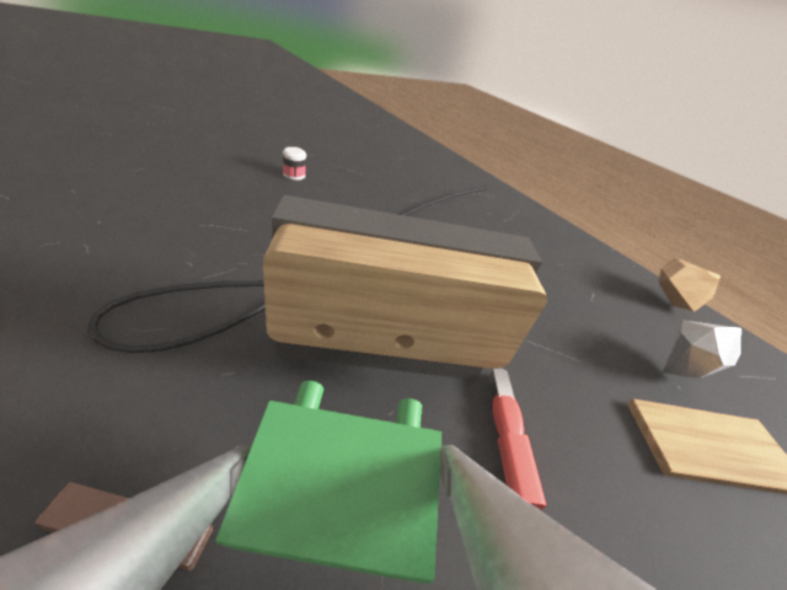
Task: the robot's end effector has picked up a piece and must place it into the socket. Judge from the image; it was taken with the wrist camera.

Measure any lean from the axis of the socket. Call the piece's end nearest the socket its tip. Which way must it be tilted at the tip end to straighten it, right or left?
left
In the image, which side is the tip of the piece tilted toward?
Right
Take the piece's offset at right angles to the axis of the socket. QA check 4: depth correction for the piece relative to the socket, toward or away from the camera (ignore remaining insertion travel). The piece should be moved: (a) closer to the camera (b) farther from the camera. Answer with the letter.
b
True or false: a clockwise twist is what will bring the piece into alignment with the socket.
True
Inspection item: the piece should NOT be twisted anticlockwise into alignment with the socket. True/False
True
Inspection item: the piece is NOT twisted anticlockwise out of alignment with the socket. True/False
False
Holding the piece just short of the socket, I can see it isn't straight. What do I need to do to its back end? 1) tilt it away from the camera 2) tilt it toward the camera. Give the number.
2
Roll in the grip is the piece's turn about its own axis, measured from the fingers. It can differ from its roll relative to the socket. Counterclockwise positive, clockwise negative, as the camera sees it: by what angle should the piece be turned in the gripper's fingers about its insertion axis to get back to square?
6°
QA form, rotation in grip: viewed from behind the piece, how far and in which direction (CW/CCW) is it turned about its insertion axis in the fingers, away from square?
6° CW
